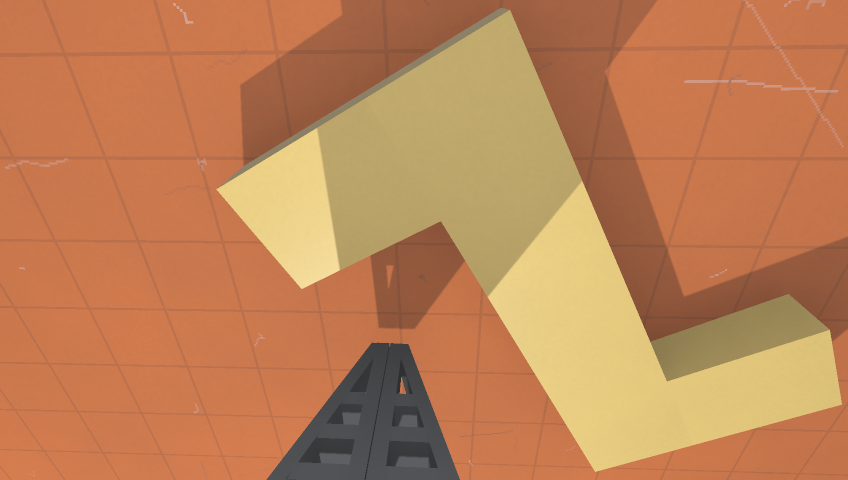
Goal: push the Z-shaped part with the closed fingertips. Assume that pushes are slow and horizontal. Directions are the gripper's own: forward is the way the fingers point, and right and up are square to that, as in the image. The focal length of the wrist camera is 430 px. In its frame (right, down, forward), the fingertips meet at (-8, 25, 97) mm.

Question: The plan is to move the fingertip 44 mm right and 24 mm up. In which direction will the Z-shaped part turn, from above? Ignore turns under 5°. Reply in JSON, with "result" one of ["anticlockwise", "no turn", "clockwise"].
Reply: {"result": "no turn"}
